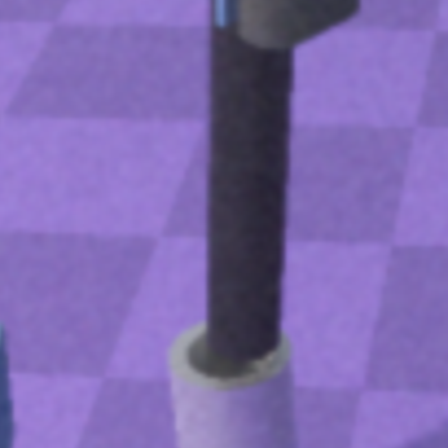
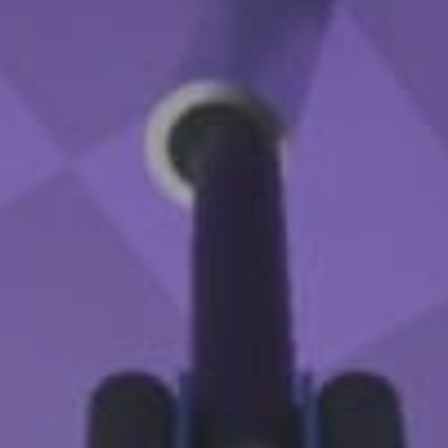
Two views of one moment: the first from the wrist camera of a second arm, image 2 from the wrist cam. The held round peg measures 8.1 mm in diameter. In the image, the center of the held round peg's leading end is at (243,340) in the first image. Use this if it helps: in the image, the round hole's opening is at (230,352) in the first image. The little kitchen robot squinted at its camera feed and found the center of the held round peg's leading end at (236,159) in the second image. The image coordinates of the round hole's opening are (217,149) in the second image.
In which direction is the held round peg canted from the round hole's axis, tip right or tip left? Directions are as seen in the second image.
Left
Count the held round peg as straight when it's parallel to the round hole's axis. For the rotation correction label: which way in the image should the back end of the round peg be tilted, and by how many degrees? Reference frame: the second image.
Left, 8°
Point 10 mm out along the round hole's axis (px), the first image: (222,275)
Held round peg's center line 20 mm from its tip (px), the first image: (247,193)
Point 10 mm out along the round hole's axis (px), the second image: (201,193)
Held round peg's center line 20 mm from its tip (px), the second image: (239,257)
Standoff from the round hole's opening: 2.4 mm
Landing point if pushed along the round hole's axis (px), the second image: (240,148)
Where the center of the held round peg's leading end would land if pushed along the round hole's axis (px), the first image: (244,358)
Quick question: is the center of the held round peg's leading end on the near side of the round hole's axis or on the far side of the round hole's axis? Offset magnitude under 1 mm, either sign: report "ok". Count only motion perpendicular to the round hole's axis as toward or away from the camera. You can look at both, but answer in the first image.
Near side
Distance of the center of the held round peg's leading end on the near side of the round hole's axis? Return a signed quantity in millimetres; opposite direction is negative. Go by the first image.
1.5
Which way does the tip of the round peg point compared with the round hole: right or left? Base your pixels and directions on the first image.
Left
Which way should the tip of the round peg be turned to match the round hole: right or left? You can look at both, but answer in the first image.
Right
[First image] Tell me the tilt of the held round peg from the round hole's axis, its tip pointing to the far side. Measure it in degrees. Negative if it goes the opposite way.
7
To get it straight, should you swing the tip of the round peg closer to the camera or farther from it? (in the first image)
closer
